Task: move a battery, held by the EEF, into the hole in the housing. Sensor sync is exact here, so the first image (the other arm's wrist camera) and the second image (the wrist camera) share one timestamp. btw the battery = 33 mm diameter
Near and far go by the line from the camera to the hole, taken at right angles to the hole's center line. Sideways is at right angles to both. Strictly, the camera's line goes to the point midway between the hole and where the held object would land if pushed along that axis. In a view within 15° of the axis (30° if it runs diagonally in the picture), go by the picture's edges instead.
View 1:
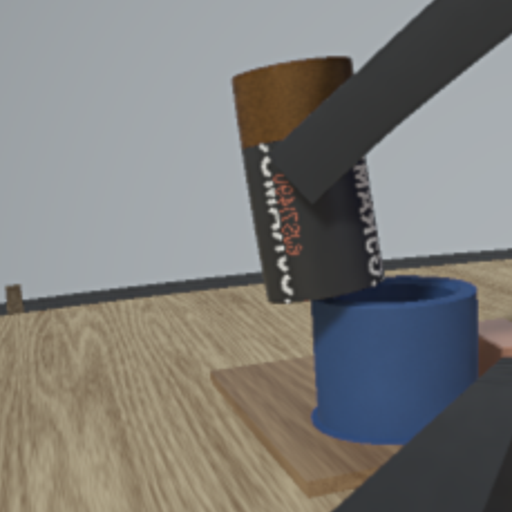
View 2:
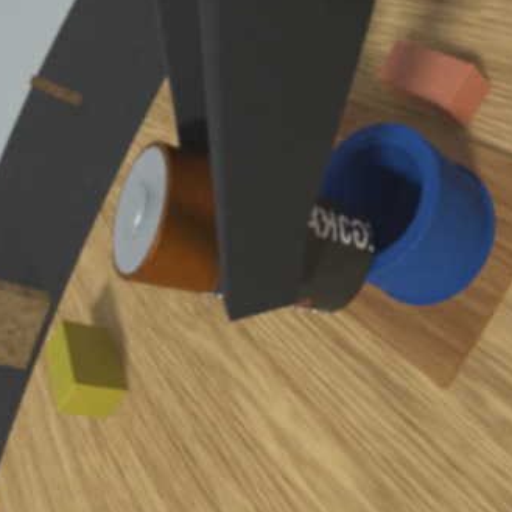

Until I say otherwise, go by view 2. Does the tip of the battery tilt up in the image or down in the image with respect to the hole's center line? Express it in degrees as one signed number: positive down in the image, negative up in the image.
-6
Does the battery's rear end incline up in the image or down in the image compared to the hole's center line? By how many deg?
Down, 6 degrees
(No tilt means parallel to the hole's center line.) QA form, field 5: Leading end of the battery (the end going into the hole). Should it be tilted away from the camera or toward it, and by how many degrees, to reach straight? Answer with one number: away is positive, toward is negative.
5°
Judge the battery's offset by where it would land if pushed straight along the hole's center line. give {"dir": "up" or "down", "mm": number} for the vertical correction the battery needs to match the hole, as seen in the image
{"dir": "up", "mm": 20.9}
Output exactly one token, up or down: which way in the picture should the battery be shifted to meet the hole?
up
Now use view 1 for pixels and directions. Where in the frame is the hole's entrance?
(393, 289)
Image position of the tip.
(326, 290)
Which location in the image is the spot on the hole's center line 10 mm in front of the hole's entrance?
(393, 254)
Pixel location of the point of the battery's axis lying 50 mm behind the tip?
(296, 107)
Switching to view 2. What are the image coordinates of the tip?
(331, 257)
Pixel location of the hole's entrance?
(366, 195)
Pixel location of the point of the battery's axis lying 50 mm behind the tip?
(178, 219)
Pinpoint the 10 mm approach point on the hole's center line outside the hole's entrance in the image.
(346, 183)
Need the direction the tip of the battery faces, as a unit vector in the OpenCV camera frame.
[0.81, 0.19, 0.56]
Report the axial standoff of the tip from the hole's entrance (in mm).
2.3 mm
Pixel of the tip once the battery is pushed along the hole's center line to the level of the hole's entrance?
(336, 259)
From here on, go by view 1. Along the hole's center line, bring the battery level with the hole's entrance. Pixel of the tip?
(326, 298)
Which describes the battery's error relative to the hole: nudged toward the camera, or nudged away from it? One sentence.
It's nudged toward the camera.
